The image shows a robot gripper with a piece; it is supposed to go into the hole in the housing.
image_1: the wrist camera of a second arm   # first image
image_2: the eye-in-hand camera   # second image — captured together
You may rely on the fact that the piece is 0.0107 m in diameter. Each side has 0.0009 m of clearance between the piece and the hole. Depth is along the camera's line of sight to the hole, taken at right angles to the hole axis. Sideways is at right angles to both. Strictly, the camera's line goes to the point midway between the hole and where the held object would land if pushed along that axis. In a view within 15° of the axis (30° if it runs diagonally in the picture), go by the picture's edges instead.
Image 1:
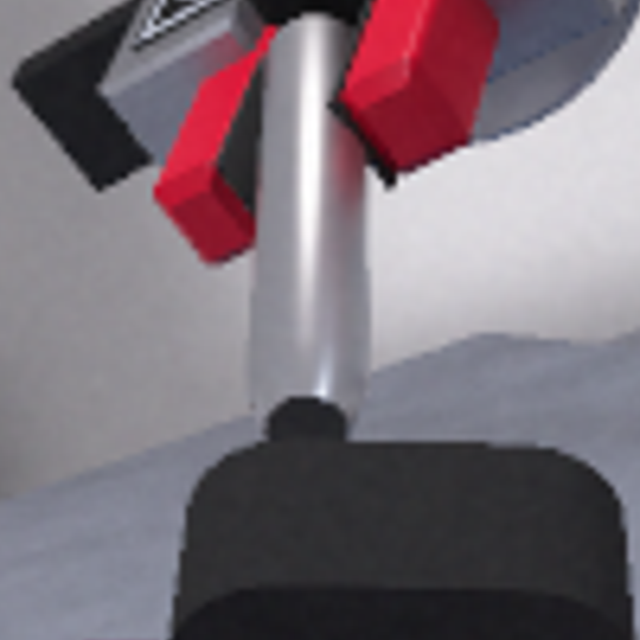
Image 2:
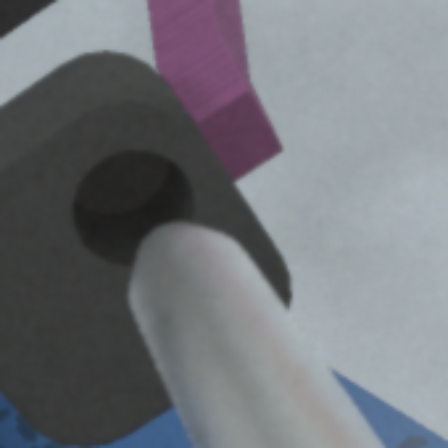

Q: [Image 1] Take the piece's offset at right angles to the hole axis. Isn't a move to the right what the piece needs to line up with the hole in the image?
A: Yes
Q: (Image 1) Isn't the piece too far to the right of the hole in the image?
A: No
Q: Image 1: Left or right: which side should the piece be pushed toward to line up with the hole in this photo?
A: right
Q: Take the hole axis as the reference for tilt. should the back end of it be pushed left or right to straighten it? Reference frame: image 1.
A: right
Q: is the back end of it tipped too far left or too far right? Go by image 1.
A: left
